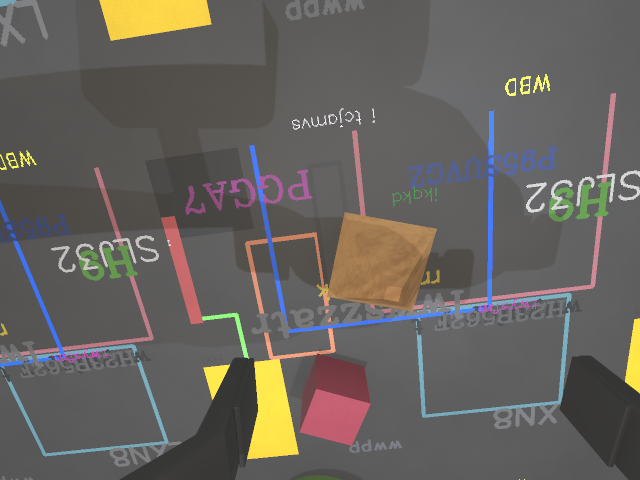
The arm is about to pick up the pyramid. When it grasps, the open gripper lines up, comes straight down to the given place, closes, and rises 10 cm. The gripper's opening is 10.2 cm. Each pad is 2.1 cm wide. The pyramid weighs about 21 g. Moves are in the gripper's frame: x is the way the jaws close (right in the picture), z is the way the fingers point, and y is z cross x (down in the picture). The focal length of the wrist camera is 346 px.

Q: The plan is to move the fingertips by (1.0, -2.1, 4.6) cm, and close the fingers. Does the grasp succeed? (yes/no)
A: no
